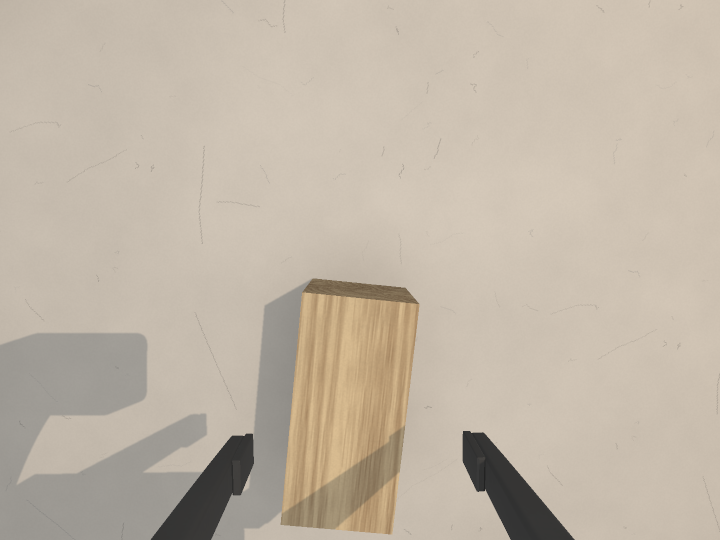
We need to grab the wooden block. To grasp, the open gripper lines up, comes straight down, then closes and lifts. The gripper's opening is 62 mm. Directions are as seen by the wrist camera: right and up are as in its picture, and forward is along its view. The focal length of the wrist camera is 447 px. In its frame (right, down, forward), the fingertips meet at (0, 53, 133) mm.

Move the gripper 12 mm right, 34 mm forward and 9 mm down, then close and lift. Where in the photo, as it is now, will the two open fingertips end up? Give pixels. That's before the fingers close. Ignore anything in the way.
(308, 436) and (474, 434)

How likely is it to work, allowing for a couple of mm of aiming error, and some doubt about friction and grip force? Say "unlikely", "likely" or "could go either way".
unlikely

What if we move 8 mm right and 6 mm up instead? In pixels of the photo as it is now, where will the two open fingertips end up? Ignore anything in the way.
(282, 429) and (490, 427)
